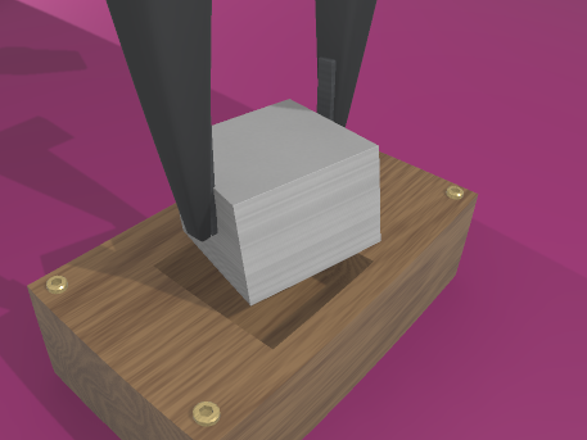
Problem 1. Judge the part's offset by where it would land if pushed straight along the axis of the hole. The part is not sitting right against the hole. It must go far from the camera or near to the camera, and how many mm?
Near to the camera, by 4 mm.

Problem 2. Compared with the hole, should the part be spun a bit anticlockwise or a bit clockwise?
anticlockwise

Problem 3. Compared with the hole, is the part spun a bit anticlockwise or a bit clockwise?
clockwise

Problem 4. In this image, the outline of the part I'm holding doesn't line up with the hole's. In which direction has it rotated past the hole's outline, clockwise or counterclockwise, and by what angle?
Clockwise, 18°.

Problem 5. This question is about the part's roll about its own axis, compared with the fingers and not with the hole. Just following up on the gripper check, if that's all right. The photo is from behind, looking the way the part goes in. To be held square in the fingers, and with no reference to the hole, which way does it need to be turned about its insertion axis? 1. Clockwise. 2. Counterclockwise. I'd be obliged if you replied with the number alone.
2

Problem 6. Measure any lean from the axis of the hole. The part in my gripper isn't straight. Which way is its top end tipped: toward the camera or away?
Away from the camera.

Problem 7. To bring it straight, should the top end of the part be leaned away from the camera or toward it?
Lean it 2 degrees toward the camera.

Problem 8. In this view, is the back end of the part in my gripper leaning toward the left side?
Yes

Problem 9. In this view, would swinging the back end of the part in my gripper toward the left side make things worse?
Yes

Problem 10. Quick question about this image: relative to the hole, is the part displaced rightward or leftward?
It's displaced rightward.

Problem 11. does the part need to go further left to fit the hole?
yes

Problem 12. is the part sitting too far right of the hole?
yes
